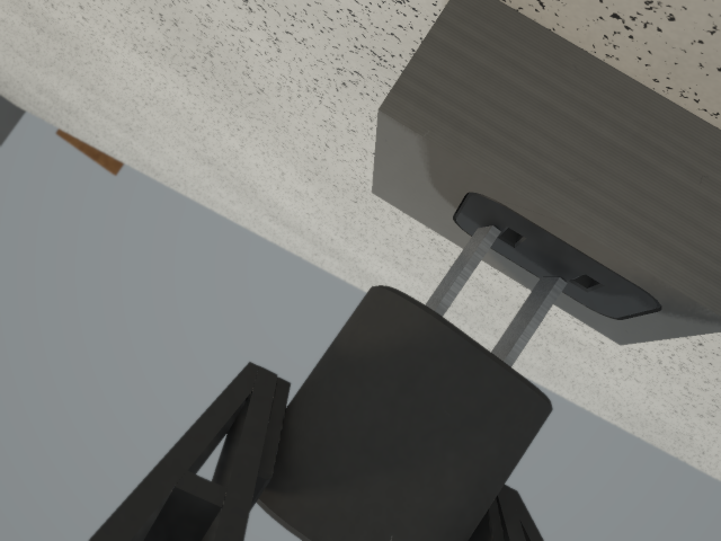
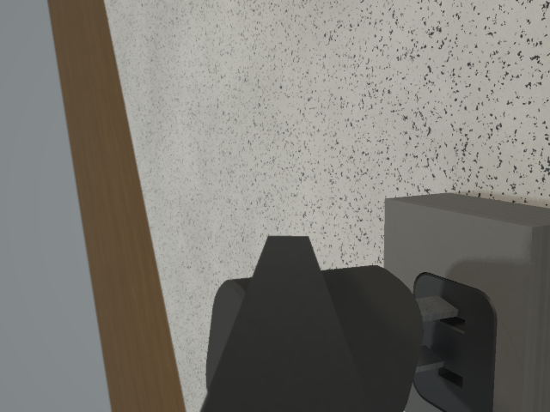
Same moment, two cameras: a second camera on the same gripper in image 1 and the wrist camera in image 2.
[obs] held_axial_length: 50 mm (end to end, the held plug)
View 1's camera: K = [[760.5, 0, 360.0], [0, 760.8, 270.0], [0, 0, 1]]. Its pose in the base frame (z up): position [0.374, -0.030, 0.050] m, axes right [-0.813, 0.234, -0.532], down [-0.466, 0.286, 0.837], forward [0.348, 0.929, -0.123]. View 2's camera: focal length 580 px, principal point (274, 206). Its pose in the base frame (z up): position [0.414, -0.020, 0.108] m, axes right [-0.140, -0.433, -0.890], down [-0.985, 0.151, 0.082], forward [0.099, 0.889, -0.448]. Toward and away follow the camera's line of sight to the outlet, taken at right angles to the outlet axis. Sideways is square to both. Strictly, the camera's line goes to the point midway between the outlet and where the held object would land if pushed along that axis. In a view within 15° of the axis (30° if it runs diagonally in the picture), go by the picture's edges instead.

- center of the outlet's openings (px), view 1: (548, 260)
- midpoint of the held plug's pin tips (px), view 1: (523, 253)
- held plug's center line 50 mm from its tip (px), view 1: (329, 539)
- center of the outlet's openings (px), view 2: (449, 348)
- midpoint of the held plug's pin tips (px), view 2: (441, 330)
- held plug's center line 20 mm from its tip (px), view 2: (367, 344)
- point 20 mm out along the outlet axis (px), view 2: (374, 368)
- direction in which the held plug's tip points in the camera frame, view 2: [0.89, -0.03, 0.46]
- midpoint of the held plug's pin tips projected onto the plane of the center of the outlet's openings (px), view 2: (443, 330)
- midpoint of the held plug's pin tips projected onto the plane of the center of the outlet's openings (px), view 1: (524, 250)

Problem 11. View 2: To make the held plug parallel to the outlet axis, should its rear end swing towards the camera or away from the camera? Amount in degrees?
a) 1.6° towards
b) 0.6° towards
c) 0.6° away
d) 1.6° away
d

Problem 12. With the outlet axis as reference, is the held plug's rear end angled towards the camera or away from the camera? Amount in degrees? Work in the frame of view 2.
towards, 1.6°

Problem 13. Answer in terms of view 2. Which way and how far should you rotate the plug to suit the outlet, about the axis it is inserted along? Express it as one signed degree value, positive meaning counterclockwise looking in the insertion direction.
+13.6°

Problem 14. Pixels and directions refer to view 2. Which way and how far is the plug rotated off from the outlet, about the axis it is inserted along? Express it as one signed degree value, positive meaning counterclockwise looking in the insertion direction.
-13.6°

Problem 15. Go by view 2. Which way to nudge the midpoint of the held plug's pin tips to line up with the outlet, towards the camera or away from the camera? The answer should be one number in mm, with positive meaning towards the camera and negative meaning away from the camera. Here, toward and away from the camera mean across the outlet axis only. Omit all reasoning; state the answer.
+0.2

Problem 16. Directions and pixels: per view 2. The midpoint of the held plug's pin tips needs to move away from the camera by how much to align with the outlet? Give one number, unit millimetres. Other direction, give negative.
-0.2

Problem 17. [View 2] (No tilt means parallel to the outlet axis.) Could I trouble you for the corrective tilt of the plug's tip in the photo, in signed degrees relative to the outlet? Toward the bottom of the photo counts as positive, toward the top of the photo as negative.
-2.3°

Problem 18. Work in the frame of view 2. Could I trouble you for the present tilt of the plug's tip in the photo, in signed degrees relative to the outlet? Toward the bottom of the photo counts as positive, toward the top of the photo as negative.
+2.3°

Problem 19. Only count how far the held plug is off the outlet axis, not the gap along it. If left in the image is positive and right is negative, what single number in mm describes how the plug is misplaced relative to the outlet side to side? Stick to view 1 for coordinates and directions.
+3.7 mm

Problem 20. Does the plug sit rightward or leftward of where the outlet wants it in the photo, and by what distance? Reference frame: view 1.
Leftward, 3.7 mm
